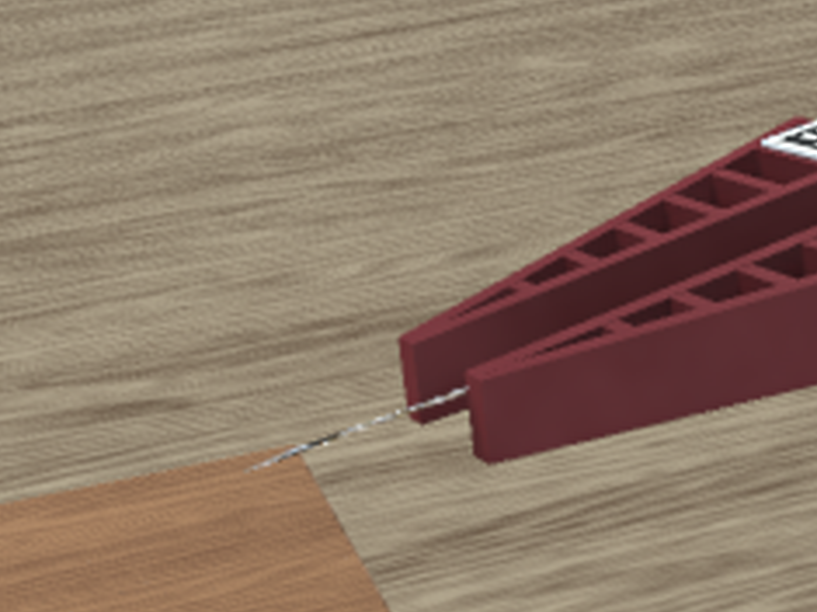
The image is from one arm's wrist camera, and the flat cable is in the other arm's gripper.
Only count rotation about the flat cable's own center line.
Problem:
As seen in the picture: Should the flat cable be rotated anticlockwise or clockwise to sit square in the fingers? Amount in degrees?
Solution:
Clockwise, 29.5°
